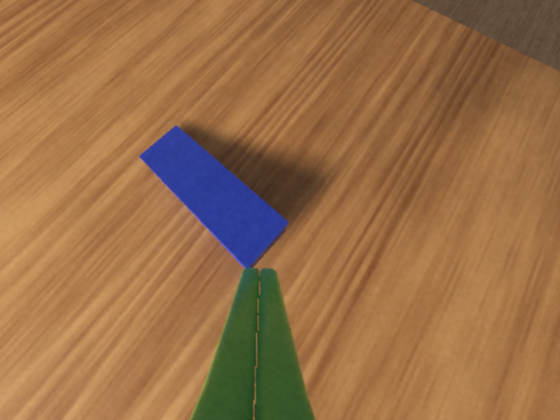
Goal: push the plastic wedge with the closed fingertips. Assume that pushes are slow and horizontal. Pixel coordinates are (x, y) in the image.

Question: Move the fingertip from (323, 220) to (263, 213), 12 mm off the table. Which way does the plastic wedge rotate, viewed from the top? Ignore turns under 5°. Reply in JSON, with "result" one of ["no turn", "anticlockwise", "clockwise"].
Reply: {"result": "clockwise"}
